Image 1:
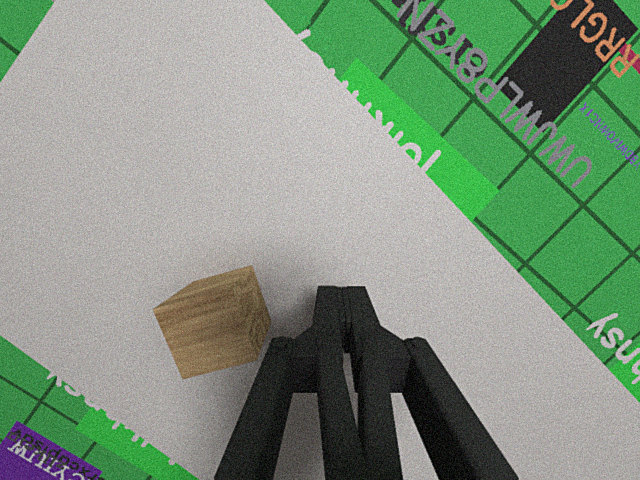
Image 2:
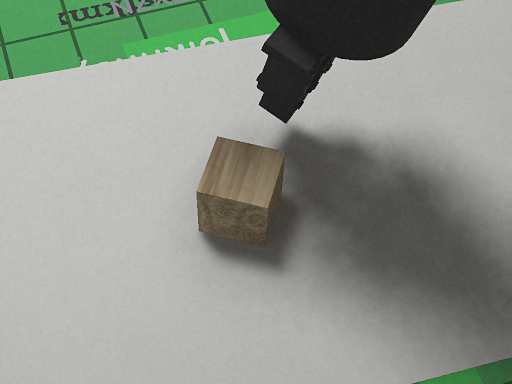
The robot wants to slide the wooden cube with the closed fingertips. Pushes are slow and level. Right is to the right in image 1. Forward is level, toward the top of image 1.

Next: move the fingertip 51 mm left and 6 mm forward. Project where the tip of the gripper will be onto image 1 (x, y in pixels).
[230, 288]

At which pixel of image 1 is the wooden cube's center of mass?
[221, 316]

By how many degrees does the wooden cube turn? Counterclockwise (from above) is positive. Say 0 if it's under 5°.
19

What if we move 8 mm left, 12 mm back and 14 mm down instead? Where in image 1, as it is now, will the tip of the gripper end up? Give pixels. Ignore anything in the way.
[322, 311]

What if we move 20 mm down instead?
[337, 286]
